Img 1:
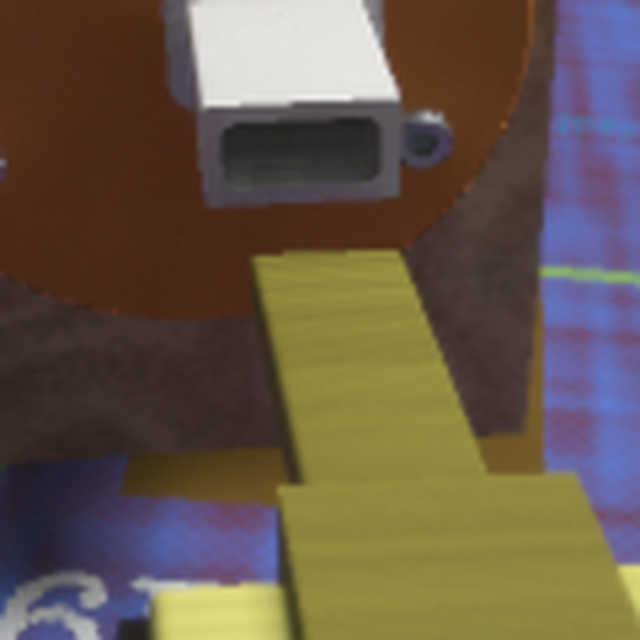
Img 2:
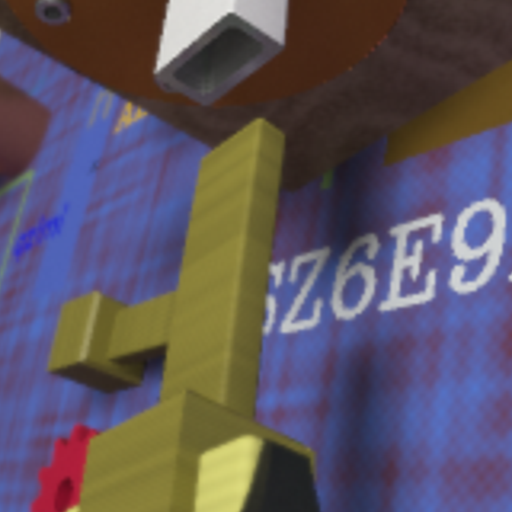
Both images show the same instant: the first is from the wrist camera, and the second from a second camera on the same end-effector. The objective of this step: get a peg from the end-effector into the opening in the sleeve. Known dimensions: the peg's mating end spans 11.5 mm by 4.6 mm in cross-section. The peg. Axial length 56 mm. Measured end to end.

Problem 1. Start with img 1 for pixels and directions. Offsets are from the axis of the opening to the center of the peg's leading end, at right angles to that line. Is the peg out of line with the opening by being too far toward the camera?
No
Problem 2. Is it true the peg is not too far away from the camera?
No
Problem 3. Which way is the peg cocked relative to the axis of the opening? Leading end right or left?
left
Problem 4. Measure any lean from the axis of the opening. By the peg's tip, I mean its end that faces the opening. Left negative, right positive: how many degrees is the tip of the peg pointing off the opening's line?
-2.2°
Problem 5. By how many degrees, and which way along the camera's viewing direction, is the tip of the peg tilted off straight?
4.1° away from the camera
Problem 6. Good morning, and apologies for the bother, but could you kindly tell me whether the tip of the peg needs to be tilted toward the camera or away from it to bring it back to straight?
Toward
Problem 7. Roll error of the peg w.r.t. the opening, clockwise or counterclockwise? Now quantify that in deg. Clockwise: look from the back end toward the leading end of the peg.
1.2° clockwise
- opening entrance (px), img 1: [302, 152]
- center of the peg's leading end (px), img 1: [325, 280]
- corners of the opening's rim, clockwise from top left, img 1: [220, 124], [382, 116], [381, 181], [223, 189]
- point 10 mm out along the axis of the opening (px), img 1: [316, 212]
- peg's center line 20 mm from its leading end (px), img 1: [367, 417]
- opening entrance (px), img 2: [217, 61]
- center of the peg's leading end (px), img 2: [242, 149]
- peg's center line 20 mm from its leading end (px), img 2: [222, 284]
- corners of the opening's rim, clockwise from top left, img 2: [169, 75], [232, 23], [268, 47], [204, 96]
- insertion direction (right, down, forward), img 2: [-0.03, -0.86, 0.52]
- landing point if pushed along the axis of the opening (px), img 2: [249, 78]
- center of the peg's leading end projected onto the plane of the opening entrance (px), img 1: [308, 206]
